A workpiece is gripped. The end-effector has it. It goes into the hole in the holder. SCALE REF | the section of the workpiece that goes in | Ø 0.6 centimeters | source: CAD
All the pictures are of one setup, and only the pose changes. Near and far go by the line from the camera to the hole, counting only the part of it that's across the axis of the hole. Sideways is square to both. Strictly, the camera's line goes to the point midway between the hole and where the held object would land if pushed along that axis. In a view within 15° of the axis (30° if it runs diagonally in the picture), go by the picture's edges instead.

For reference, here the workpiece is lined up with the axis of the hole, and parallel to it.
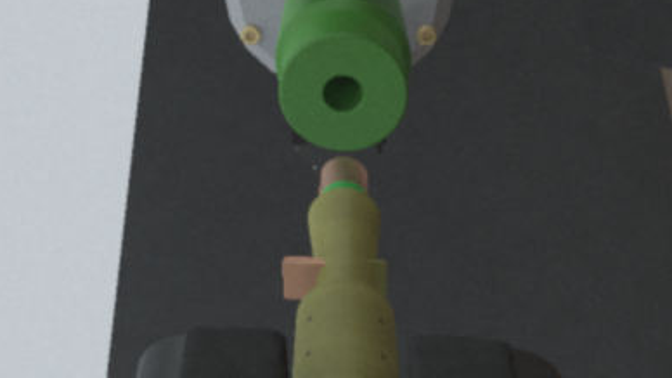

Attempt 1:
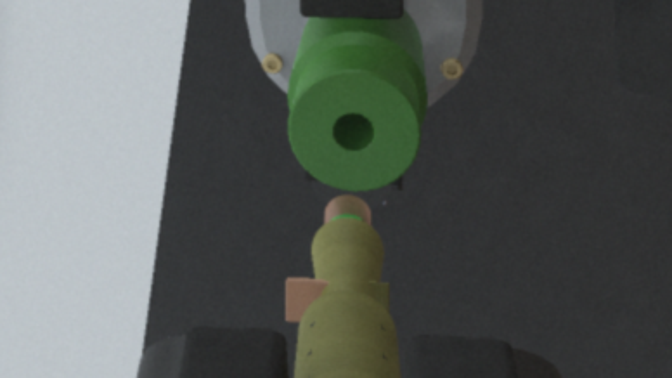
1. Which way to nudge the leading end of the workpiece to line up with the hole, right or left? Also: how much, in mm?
0.2 mm left

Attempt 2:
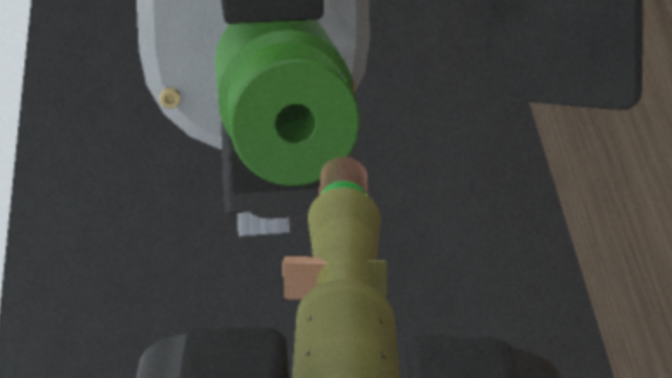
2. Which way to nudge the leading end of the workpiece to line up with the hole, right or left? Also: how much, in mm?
3.7 mm left

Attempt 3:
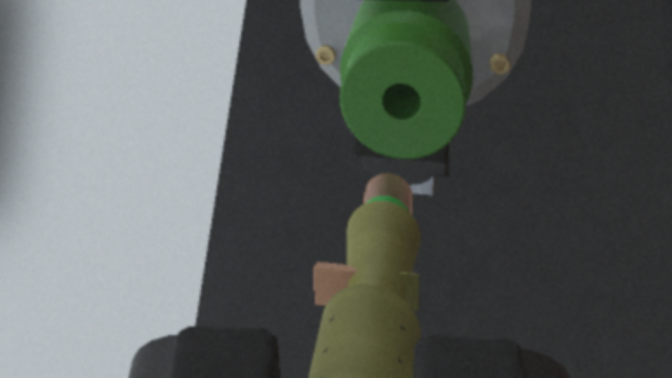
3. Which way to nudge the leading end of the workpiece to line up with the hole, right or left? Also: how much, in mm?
0.0 mm

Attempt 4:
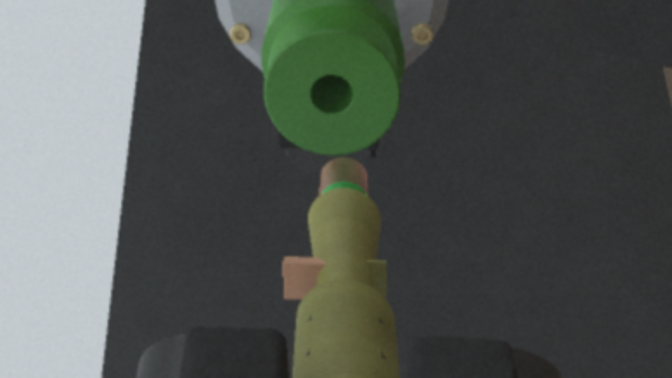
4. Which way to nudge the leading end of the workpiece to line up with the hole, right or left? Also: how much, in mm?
1.7 mm left

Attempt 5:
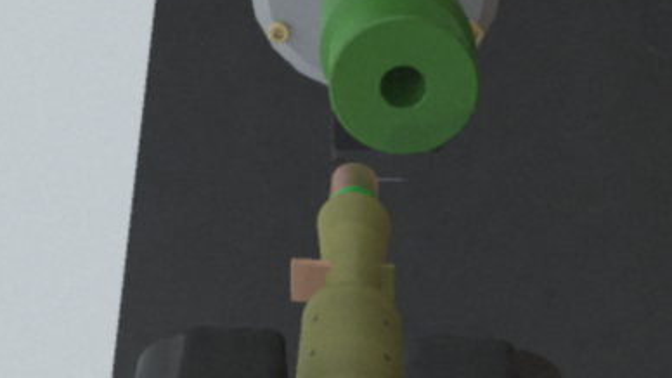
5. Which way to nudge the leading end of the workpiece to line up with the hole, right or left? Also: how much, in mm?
7.6 mm right

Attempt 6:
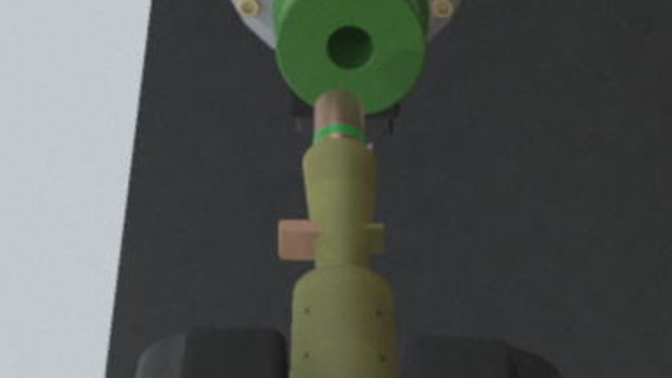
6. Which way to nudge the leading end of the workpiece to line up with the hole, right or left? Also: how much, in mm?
1.4 mm right
